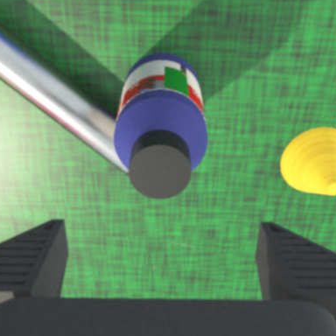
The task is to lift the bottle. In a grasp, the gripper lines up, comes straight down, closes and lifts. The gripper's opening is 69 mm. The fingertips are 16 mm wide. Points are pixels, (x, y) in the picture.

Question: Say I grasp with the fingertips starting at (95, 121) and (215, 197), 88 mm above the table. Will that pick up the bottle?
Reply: Yes.
